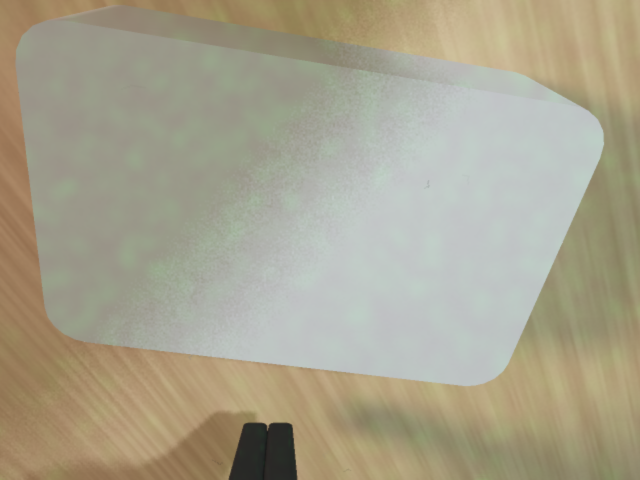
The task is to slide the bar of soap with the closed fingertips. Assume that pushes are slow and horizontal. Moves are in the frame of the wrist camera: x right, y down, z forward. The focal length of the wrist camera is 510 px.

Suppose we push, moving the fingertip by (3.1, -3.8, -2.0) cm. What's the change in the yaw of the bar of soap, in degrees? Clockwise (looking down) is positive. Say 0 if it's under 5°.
-23
